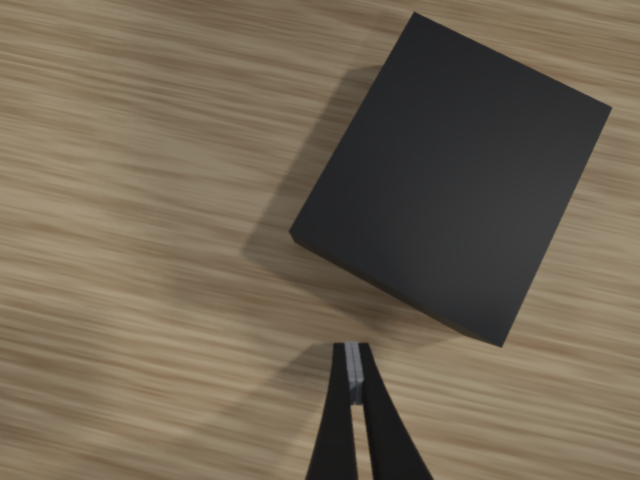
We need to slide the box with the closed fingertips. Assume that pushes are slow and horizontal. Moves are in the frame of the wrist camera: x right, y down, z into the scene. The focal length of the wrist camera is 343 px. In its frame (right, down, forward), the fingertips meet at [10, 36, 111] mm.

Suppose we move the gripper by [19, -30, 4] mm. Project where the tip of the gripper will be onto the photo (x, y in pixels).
[406, 258]

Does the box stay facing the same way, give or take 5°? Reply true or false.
true

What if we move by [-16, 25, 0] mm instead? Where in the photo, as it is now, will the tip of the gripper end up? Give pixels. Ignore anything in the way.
[299, 431]
